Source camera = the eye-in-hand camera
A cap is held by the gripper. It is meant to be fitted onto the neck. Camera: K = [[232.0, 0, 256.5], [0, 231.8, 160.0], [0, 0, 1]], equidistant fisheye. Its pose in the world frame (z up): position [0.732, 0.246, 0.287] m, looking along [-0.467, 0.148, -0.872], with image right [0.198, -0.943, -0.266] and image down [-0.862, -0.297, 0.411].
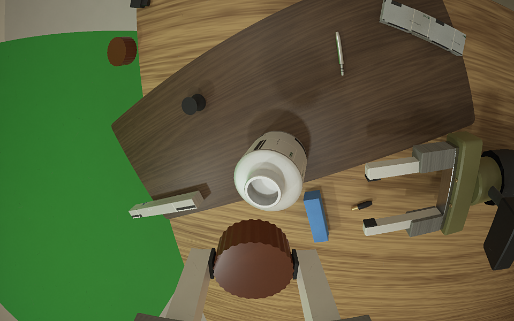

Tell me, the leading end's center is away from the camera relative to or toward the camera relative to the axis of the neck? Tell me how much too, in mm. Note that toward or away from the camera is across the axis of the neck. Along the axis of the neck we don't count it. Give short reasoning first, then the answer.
Leading end at [253, 248], neck at [262, 192]
Gap along the axis ≈ 92.2 mm
Pushed straight on, it lands at [279, 182]
Its miss has a component of 16.1 px toward the camera
Scale that way ≈ 0.82 px/mm
Offset = 16.1 / 0.82 = 19.6 mm
So: 19.6 mm toward
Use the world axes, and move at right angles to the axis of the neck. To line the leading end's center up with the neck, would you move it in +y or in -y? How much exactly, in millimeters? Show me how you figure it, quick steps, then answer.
Move right ≈ -11.8 mm, along [-0.10, -0.99, 0.00]
Move away from the camera ≈ 19.7 mm, along [-0.99, 0.10, 0.00]
y: -11.8 × -0.99 + 19.7 × 0.1 = 13.7 mm
So: 13.7 mm +y
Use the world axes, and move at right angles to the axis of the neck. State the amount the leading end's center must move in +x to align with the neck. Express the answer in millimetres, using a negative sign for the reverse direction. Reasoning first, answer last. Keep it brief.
Move right ≈ -11.8 mm, along [-0.10, -0.99, 0.00]
Move away from the camera ≈ 19.7 mm, along [-0.99, 0.10, 0.00]
x: -11.8 × -0.1 + 19.7 × -0.99 = -18.3 mm
So: -18.3
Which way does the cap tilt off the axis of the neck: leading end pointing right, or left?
left
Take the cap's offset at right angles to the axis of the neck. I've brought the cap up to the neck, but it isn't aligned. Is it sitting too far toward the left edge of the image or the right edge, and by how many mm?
The right edge, 11.8 mm
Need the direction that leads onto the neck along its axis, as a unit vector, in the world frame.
[0.00, 0.00, -1.00]
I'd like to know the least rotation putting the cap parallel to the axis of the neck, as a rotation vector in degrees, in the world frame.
[-13, -13, 0]
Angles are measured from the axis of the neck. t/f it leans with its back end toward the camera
true
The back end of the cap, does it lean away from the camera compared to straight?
No
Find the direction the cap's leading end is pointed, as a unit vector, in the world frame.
[-0.22, 0.23, -0.95]
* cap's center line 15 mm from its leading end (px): [253, 263]
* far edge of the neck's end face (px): [257, 206]
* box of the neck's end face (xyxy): [244, 176, 280, 207]
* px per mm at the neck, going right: 1.0
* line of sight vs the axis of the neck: 36°
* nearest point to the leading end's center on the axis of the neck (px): [231, 257]
